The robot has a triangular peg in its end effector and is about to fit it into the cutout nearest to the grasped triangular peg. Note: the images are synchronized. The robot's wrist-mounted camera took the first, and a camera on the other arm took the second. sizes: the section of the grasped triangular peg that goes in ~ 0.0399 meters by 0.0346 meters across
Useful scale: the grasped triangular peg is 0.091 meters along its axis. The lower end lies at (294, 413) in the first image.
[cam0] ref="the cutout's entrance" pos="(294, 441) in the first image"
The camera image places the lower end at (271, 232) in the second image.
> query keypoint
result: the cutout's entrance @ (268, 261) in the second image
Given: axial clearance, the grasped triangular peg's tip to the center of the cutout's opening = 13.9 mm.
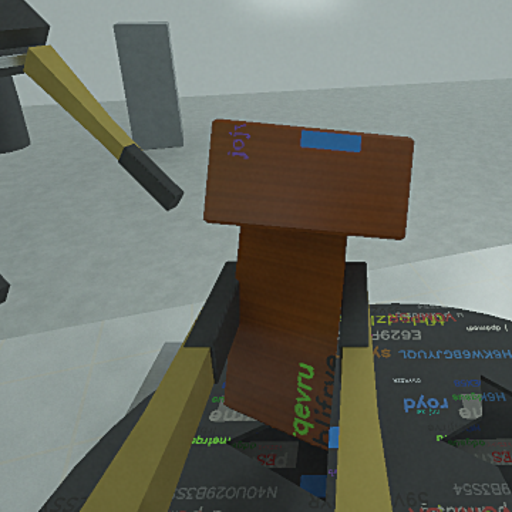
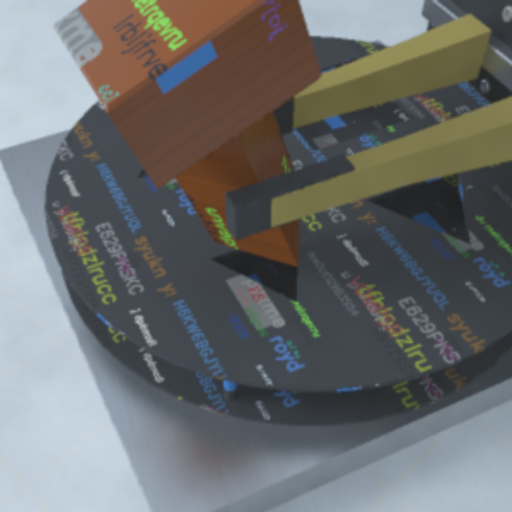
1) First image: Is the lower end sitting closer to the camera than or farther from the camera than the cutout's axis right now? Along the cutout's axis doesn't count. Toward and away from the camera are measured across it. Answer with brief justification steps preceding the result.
The first image: lower end at (294, 413), cutout at (294, 441)
The second image: lower end at (271, 232), cutout at (268, 261)
Let g be the gap along the axis, d the offset away from the first image's camera, and s the offset to the right in the first image
s ≈ 0.7 mm
In the first image it looks 7.8 mm out along the axis: 0.64 g + 0.77 d = 7.8
In the second image it looks 10.8 mm out along the axis: 0.7 g - 0.44 d + 0.56 s = 10.8
Solving: g = 13.9 mm, d = -1.5 mm
Final answer: closer

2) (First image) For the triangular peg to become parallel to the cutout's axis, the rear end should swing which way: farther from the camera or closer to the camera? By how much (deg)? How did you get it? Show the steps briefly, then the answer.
If it were straight, the triangular peg would be seen about 42° from end-on
It's seen about 62° from end-on
Its rear end leans 62 - 42 = 20° farther from the camera, so its lower end points closer to the camera
Final answer: 20° closer

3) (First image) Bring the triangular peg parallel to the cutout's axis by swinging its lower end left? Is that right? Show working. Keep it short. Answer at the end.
Lower end at (294, 413)
50 mm back along its center line: (309, 260)
If it were straight, that would be at (286, 282)
The difference has a component of 24.8 px right
At about 3.33 px/mm, that's 24.8 / 3.33 = 7.4 mm
Its rear end leans asin(7.4 / 50) = 9° that way, so its lower end points left
Final answer: no

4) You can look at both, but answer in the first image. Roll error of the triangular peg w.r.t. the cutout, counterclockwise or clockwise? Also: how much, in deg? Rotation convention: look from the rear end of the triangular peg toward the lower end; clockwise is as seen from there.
0°
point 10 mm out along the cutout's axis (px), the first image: (292, 419)
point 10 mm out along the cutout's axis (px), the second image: (269, 242)
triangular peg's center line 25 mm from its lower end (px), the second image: (248, 184)
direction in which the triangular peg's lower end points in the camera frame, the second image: [0.36, 0.44, 0.82]
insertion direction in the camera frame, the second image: [0.02, 0.53, 0.85]
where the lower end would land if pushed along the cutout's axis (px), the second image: (270, 259)
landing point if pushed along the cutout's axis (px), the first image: (296, 445)
